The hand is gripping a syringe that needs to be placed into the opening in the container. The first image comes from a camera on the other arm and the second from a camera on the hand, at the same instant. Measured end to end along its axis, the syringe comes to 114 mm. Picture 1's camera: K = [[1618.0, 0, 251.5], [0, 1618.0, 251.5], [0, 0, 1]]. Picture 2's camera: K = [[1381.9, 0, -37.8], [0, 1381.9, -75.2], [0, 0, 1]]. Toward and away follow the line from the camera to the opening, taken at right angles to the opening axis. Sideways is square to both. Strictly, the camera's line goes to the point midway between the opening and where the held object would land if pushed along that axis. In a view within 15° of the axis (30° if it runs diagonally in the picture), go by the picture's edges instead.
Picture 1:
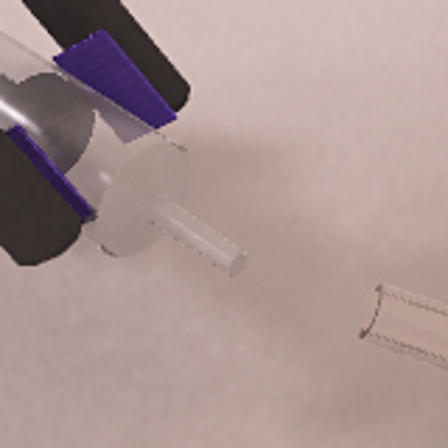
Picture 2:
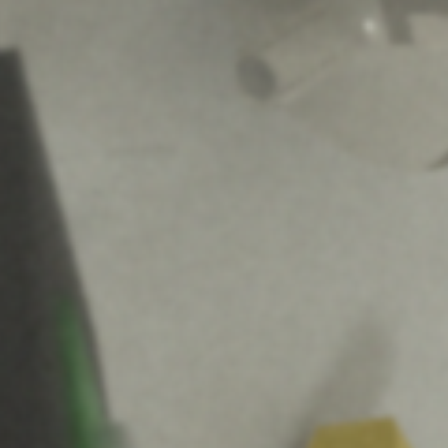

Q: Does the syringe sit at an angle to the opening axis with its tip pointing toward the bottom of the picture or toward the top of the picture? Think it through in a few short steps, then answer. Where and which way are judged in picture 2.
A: Tip at (173, 160)
10 mm back along its center line: (122, 169)
If it were straight, that would be at (126, 191)
The difference has a component of 21.2 px toward the top of the picture
At about 7.68 px/mm, that's 21.2 / 7.68 = 2.8 mm
Its tail end leans asin(2.8 / 10) = 16° that way, so its tip points toward the bottom of the picture
Answer: down

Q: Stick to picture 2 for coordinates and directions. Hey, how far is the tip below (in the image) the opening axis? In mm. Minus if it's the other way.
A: 3.4
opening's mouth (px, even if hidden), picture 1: (370, 311)
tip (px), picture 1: (238, 264)
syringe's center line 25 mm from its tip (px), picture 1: (139, 196)
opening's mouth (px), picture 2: (256, 79)
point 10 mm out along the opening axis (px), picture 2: (215, 105)
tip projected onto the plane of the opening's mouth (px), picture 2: (276, 94)
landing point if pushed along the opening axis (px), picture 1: (365, 308)

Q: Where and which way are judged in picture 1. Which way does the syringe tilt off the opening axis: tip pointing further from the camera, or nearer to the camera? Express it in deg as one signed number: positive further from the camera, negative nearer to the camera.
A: -12

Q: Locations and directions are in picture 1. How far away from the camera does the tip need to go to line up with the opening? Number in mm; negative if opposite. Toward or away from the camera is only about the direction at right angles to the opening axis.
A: 3.7
